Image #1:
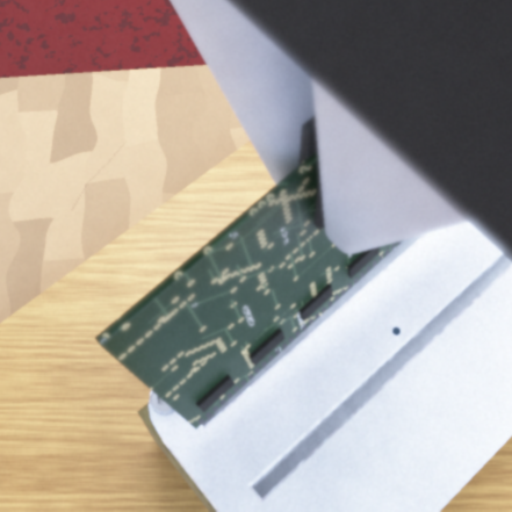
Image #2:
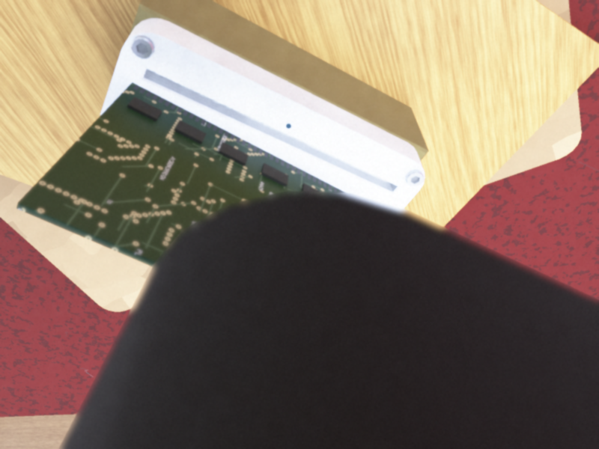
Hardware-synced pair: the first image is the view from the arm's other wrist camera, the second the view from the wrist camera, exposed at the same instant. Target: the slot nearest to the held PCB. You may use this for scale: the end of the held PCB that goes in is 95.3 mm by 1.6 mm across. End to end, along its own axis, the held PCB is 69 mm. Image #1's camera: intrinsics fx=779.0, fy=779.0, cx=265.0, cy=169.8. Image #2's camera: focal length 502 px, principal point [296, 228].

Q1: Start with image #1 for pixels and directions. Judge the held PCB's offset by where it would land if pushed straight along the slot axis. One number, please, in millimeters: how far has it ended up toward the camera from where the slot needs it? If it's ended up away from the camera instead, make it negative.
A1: +3.7 mm

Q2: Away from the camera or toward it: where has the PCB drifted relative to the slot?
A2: Toward it

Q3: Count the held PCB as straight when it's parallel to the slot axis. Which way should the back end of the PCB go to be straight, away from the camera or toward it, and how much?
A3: Away from the camera, 4.1 degrees.

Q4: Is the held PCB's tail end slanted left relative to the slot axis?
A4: Yes
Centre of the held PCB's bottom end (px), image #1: [352, 282]
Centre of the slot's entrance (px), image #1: [352, 287]
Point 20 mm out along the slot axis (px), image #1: [361, 254]
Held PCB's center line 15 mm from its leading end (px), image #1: [351, 259]
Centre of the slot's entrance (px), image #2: [281, 137]
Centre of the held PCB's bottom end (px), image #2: [270, 155]
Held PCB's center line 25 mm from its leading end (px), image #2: [261, 195]
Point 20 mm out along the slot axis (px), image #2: [281, 170]
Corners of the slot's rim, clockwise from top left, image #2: [148, 70], [396, 186], [391, 192], [144, 79]
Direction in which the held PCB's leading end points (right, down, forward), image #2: [0.06, -0.58, 0.81]
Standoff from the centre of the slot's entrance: 11.6 mm
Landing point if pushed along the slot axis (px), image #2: [270, 137]
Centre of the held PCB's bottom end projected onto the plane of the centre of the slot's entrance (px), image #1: [347, 300]

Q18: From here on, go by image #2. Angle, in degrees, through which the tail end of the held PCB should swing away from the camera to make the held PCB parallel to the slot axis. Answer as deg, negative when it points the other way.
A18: 5.6

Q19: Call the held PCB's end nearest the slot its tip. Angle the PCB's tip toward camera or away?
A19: toward
